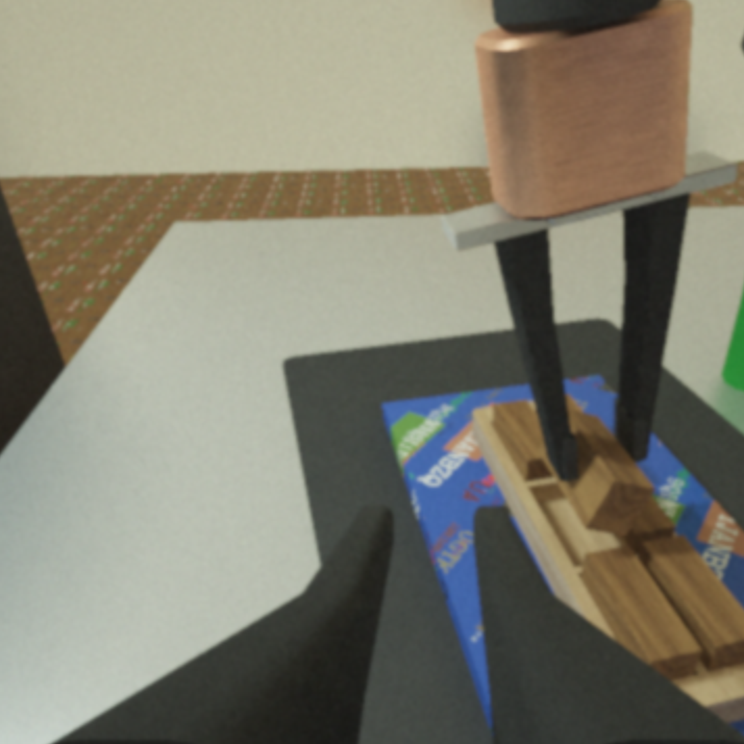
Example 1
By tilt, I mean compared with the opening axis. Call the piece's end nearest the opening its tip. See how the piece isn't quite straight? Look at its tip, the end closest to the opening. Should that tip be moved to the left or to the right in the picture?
Right
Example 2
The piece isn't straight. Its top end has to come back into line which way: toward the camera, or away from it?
toward
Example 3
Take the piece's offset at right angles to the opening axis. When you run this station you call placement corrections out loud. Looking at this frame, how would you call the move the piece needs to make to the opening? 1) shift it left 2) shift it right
1
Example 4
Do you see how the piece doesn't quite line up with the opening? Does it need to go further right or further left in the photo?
It needs to go further left.
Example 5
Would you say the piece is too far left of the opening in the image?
No
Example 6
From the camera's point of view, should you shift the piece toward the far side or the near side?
The far side
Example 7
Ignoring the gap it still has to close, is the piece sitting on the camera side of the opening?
Yes
